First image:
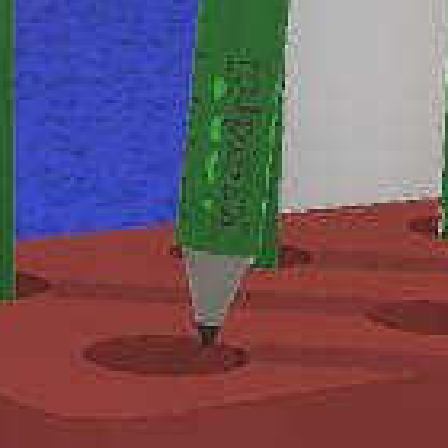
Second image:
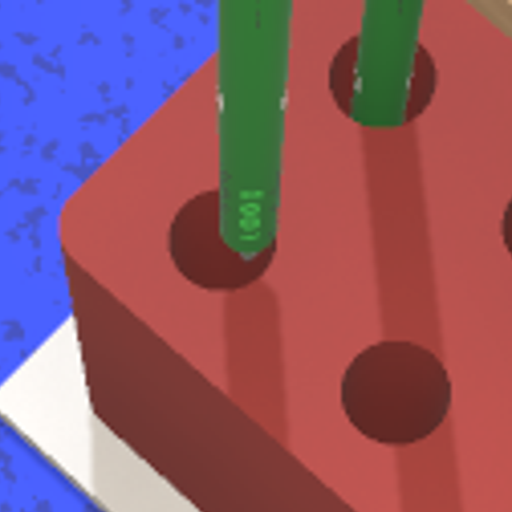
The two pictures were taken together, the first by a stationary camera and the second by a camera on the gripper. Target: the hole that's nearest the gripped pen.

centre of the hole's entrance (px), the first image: (166, 355)
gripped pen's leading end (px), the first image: (206, 347)
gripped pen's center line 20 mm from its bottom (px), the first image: (232, 112)
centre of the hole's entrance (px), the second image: (222, 239)
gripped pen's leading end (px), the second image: (247, 259)
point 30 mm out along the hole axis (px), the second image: (222, 81)
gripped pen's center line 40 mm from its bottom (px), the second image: (252, 70)
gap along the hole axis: 0.2 mm
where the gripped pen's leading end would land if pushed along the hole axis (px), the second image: (247, 260)
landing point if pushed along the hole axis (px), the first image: (206, 349)

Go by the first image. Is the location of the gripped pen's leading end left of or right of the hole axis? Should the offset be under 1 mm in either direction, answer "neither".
right

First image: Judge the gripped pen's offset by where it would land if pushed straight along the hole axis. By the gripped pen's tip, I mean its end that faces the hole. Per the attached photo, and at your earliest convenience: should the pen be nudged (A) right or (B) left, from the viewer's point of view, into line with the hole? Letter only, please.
B

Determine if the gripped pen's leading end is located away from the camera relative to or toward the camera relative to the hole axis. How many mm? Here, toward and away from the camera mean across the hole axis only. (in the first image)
away, 2.7 mm

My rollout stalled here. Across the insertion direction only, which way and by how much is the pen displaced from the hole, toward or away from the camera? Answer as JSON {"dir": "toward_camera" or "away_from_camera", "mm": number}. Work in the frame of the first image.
{"dir": "away_from_camera", "mm": 2.7}

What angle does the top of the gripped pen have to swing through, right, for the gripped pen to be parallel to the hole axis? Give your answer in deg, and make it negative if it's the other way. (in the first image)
-4.7
